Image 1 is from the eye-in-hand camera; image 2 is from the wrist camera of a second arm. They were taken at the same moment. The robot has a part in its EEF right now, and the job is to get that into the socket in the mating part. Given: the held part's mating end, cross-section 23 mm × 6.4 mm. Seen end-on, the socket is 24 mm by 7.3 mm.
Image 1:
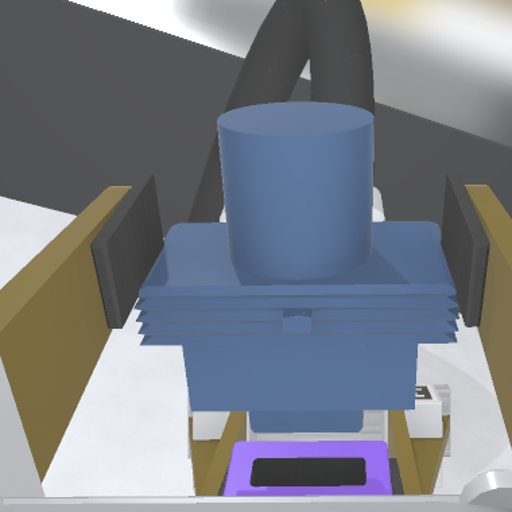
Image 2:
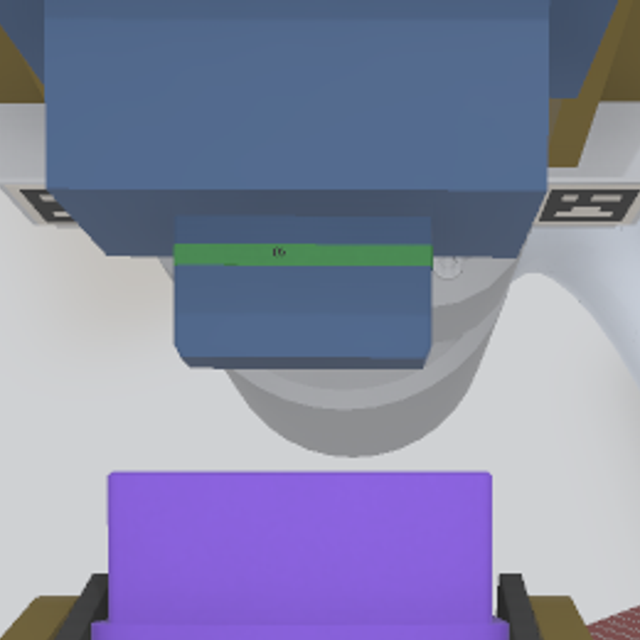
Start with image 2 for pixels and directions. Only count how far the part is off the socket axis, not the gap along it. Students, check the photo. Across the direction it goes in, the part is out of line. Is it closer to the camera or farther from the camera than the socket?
Closer

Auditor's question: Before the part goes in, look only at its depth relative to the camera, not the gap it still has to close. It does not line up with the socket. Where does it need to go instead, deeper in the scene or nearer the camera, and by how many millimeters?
Deeper in the scene, 3.5 mm

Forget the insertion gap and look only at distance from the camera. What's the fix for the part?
Move it away from the camera.
